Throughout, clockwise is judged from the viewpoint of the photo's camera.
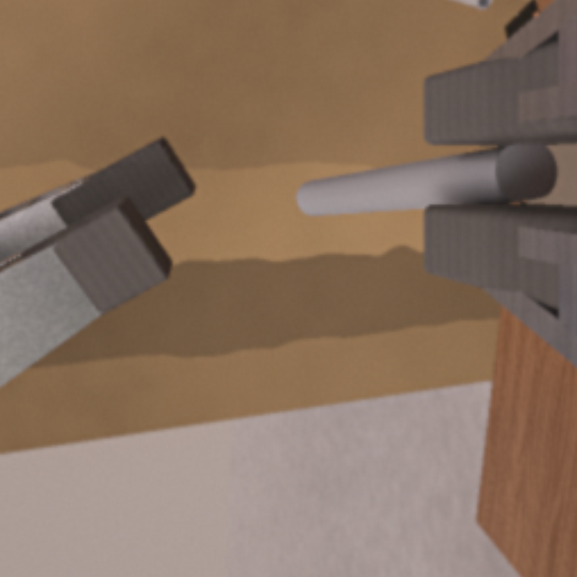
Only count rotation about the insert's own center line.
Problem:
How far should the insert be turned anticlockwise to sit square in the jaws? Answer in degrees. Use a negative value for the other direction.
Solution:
-7
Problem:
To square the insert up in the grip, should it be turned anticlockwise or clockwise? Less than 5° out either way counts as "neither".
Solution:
Clockwise
